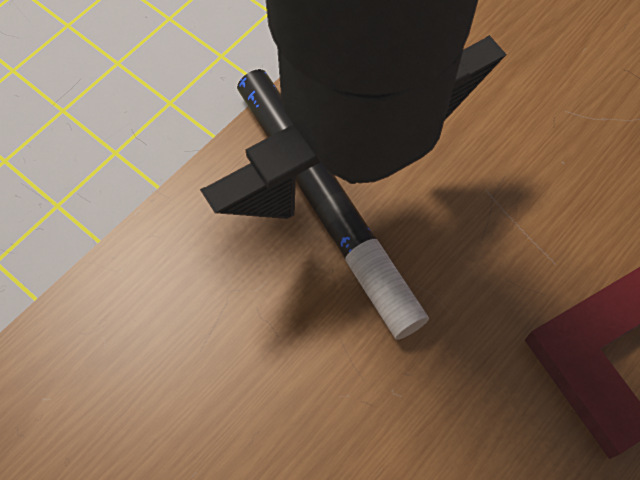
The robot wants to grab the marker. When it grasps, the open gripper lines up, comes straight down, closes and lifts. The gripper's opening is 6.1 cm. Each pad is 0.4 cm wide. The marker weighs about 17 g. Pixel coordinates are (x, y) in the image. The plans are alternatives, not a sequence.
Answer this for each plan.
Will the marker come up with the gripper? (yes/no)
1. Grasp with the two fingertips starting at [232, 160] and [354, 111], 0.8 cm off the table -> yes
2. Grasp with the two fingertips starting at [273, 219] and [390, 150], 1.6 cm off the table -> no
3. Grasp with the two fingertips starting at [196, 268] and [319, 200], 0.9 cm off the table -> no
